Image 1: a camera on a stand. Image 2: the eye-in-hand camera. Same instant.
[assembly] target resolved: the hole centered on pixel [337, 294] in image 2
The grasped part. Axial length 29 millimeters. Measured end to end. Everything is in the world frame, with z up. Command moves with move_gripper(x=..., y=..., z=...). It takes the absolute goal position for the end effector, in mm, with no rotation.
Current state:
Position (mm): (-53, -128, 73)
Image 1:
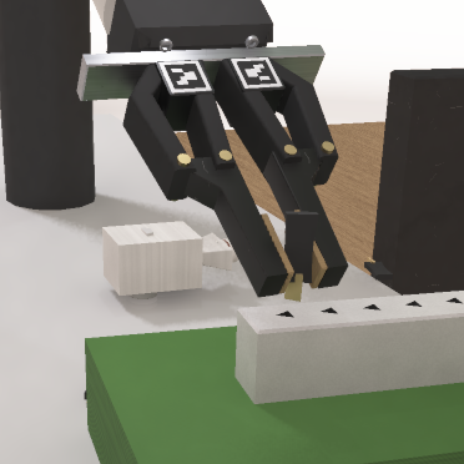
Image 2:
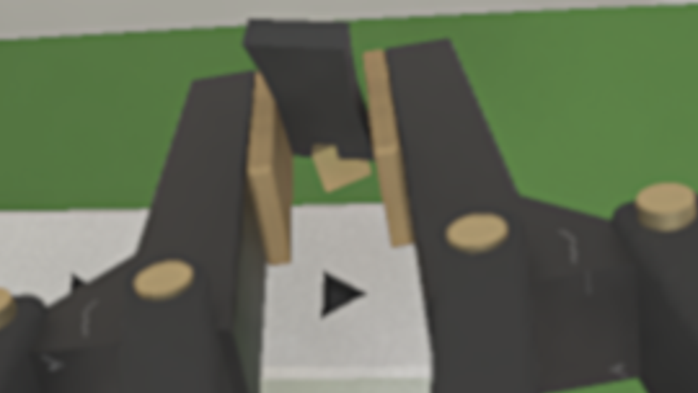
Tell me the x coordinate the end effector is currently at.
-53 mm
